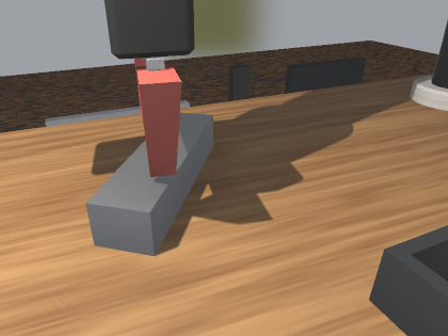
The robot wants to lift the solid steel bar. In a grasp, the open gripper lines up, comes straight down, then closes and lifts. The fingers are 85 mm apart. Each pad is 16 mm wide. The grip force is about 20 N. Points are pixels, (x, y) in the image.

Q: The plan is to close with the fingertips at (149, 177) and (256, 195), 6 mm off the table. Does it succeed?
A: No.
